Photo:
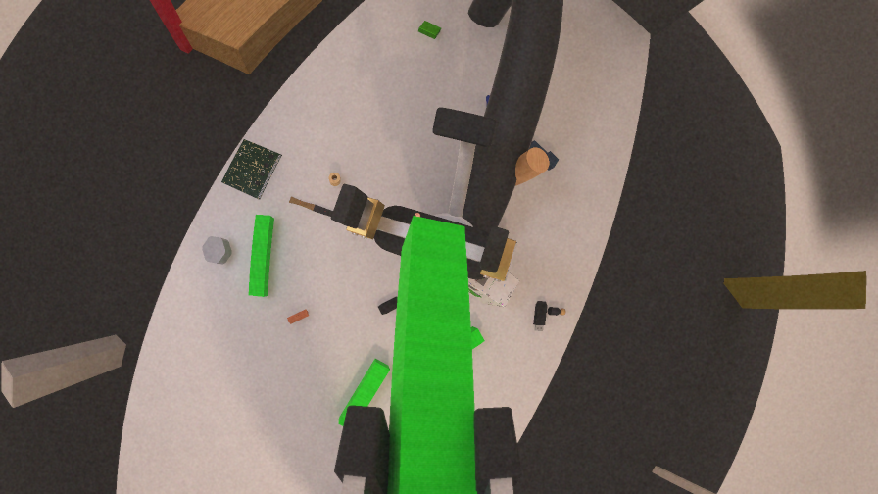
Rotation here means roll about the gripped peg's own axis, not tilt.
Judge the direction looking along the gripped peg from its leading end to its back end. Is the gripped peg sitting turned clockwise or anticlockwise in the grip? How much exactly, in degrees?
17° anticlockwise
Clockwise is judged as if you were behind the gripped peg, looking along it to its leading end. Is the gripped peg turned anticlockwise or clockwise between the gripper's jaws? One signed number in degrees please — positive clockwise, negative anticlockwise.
17
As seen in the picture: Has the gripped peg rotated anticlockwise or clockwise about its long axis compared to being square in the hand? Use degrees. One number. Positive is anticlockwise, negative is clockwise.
-17
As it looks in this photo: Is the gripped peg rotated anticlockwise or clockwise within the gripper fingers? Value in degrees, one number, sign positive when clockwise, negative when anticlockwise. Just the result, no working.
17
